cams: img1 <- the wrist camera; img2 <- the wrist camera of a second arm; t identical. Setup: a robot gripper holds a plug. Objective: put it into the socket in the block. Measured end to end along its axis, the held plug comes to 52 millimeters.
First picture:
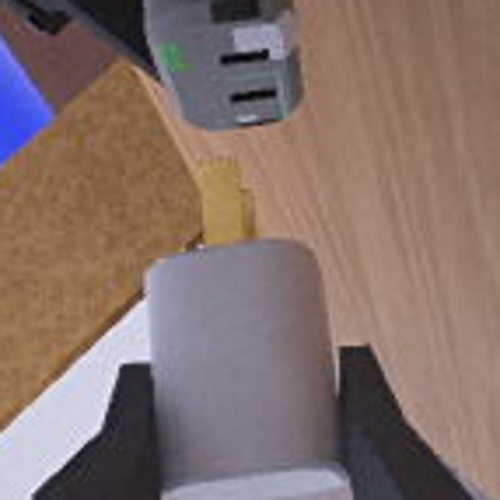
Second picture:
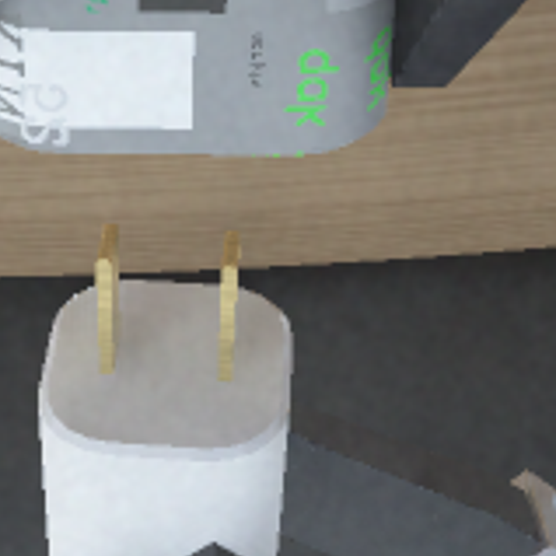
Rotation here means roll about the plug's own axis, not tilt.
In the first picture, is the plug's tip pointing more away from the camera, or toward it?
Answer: Away
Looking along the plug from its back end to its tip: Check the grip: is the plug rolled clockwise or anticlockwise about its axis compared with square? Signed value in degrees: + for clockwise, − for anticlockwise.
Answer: -10
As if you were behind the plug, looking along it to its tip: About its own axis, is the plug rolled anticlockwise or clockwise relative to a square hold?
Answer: Anticlockwise
